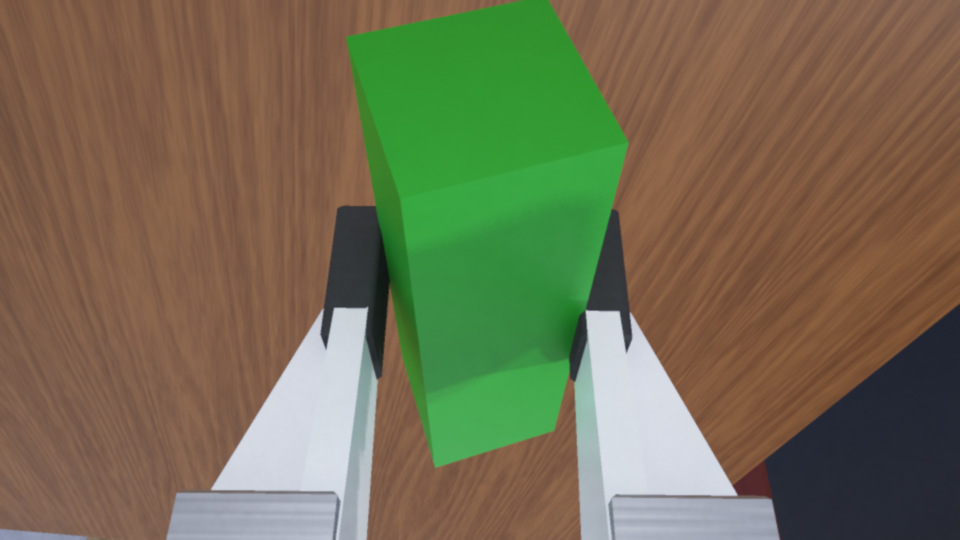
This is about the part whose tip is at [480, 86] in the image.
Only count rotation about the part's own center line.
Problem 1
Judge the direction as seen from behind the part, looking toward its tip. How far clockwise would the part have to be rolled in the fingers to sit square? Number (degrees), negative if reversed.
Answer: -18
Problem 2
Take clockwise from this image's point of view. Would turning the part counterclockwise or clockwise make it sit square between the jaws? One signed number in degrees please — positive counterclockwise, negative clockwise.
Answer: -18
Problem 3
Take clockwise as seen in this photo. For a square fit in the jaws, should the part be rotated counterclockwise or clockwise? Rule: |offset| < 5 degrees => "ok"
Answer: clockwise
